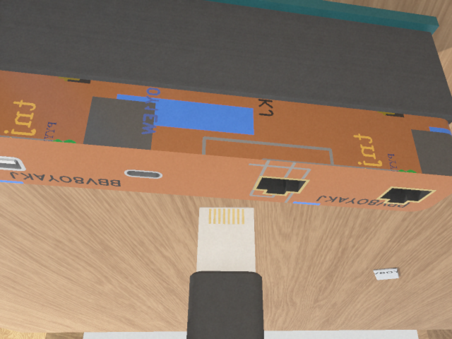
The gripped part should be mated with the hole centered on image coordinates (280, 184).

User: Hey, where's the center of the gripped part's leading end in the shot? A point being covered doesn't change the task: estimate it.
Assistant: (226, 213)

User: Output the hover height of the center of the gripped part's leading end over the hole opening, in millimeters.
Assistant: 15

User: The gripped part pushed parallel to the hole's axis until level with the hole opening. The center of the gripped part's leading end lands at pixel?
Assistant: (226, 155)

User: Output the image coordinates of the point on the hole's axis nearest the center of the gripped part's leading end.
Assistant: (284, 236)

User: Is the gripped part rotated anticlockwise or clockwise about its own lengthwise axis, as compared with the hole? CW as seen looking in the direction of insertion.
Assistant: anticlockwise

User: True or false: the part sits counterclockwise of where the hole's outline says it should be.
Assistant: True.

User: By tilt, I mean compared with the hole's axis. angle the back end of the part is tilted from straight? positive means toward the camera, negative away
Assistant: +2°

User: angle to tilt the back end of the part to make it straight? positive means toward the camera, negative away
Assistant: -2°

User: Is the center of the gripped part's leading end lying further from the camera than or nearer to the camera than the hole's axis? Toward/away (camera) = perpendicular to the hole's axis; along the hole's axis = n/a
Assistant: nearer

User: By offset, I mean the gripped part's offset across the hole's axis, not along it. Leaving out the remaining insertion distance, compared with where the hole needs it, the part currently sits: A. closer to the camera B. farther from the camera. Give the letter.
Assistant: A

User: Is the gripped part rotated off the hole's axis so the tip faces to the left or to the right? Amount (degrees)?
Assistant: 0°
